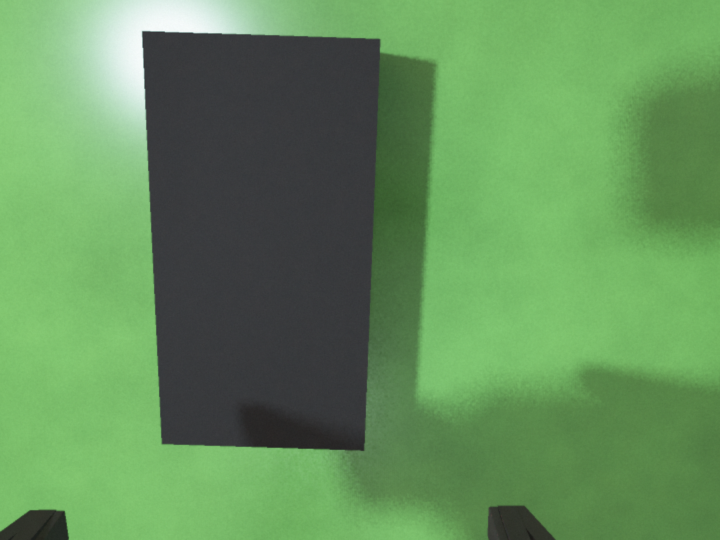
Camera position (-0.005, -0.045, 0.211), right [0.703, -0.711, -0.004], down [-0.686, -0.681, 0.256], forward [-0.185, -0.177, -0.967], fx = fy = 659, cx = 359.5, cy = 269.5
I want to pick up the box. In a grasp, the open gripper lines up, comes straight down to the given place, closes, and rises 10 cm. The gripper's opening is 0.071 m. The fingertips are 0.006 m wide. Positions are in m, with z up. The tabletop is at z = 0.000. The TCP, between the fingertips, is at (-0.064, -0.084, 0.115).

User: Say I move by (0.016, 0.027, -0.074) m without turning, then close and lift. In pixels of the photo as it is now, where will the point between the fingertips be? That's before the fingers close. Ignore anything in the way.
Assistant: (276, 248)

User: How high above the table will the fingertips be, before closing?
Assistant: 0.041 m

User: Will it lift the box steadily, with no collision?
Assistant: Yes
